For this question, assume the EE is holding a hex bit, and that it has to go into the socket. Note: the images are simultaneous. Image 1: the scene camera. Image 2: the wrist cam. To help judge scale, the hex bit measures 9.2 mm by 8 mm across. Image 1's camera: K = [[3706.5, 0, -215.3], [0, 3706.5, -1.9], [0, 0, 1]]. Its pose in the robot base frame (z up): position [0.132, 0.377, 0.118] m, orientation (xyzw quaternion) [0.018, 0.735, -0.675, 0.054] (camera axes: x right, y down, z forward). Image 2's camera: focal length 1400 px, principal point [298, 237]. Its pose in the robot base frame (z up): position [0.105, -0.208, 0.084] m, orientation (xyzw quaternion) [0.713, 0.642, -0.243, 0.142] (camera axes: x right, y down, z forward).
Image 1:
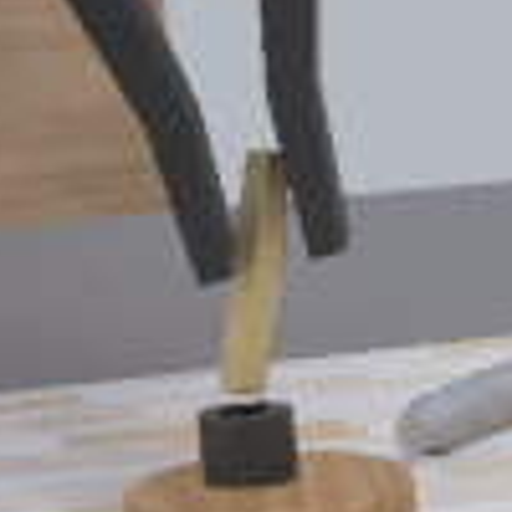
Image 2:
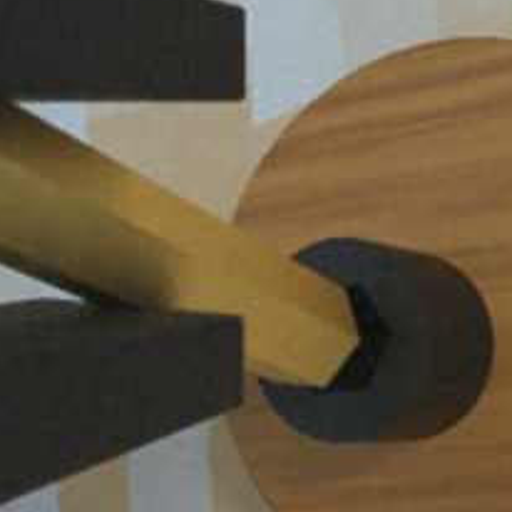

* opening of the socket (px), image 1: [245, 410]
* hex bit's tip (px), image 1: [242, 390]
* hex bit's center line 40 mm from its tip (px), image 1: [268, 164]
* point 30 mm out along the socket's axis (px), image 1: [228, 241]
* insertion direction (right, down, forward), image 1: [0.10, 0.99, 0.08]
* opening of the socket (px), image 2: [337, 339]
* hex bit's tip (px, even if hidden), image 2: [313, 337]
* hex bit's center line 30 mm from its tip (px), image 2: [66, 215]
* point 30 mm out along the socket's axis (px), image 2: [99, 315]
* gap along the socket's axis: 3.7 mm
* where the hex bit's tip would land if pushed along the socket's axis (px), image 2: [337, 339]
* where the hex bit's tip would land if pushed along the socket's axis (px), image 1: [244, 410]
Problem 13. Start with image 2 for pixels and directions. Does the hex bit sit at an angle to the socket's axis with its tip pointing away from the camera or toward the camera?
toward
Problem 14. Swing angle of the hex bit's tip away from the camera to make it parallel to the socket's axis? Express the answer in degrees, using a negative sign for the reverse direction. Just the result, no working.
1.7
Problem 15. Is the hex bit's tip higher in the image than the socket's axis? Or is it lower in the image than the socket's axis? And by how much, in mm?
lower, 0.1 mm
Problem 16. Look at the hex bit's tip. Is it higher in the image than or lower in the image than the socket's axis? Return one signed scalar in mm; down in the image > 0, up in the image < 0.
0.1
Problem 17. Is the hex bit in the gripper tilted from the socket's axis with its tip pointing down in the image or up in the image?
down
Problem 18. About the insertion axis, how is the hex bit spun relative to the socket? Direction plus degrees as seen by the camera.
CW 10.4°
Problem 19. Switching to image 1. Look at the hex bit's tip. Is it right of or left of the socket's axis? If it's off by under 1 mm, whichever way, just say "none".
none
